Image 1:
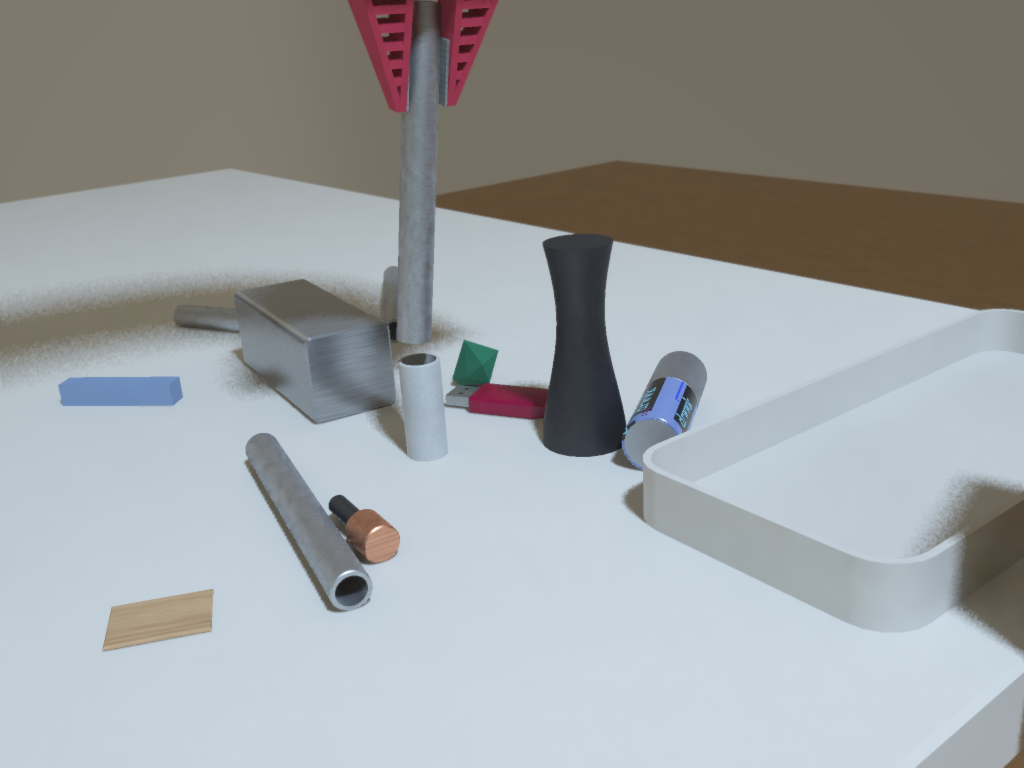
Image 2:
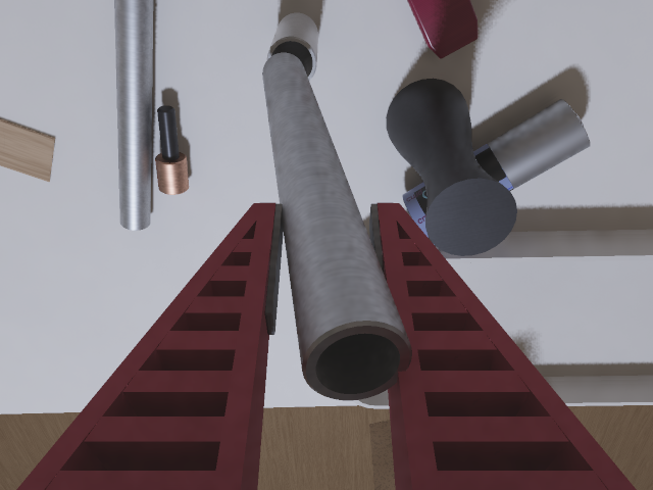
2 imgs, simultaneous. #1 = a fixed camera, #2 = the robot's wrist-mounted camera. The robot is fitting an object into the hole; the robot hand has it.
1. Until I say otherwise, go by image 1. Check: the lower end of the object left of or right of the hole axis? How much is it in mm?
Left, 1.1 mm
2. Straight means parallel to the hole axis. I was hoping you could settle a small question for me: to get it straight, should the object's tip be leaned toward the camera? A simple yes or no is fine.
No
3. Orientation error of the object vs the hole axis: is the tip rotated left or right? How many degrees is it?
Left, 6.9°
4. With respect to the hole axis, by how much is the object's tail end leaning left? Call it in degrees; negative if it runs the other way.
-6.9
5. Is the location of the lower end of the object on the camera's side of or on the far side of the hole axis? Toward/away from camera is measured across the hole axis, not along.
Camera's side
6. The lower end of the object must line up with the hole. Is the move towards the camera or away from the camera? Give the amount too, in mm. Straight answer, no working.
Away, 1.9 mm
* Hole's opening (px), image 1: (418, 359)
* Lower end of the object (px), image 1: (413, 339)
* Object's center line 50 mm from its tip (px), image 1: (417, 198)
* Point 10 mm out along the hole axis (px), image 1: (416, 333)
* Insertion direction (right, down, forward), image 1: [0.06, 0.93, 0.35]
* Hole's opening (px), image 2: (291, 63)
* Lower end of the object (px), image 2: (283, 74)
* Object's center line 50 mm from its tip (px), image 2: (301, 141)
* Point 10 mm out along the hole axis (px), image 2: (289, 72)
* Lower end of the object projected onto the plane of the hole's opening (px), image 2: (285, 66)
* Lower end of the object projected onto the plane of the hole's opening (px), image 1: (416, 361)
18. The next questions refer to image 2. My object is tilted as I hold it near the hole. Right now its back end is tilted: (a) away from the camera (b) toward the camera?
b
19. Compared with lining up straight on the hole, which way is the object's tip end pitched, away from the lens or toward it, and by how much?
Away from the lens, 2.3°
